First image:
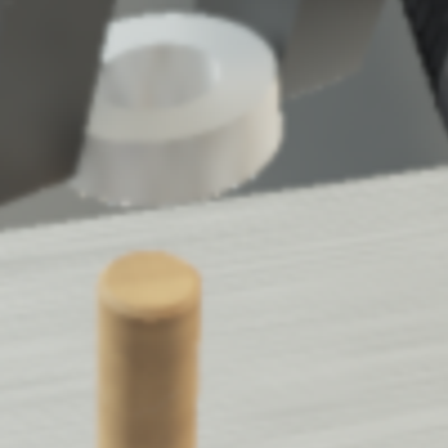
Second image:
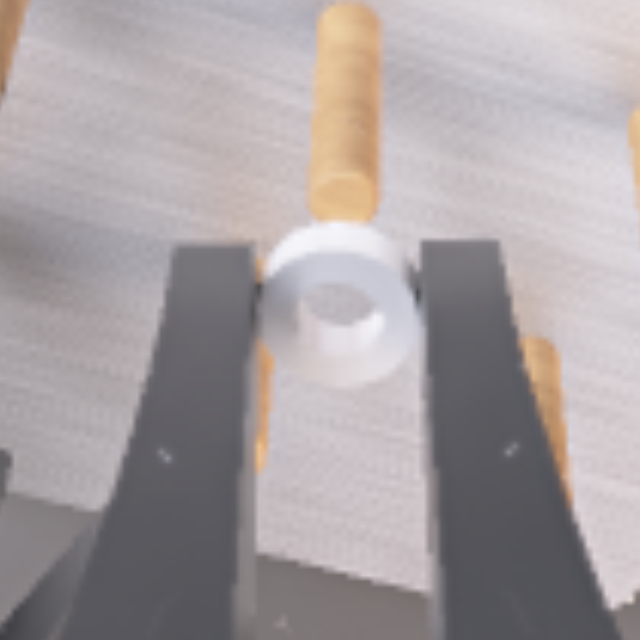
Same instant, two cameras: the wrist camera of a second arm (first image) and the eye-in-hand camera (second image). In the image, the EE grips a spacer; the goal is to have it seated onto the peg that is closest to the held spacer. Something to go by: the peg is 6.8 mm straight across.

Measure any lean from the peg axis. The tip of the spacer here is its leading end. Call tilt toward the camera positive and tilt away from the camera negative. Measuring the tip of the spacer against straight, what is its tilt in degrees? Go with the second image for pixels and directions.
-7°

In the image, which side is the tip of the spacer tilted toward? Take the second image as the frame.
Right

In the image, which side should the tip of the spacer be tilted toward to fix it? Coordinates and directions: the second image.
Left

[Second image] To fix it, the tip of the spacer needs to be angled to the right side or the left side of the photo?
It needs to be angled to the left side.

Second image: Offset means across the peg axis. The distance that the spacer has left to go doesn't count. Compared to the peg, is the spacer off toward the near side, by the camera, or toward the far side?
Toward the far side, 1 mm.
